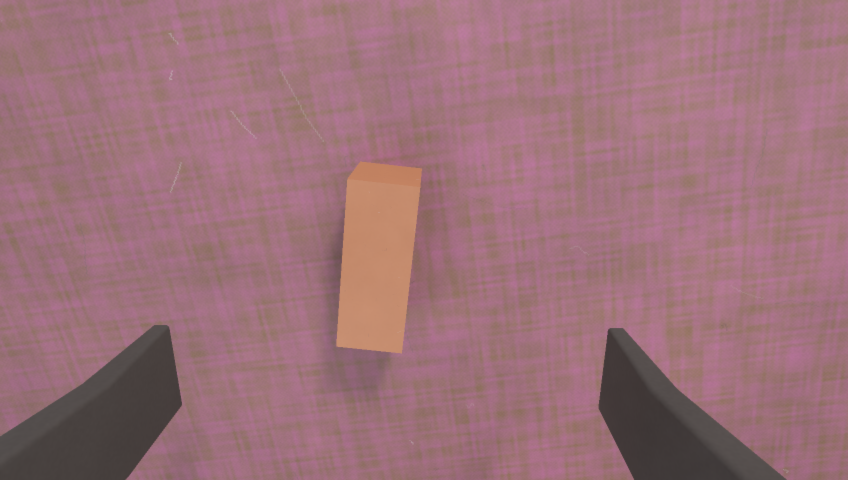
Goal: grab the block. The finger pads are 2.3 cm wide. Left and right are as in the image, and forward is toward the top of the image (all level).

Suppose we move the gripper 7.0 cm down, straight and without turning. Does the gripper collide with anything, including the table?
Yes

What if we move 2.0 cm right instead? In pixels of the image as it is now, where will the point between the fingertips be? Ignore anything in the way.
(471, 369)
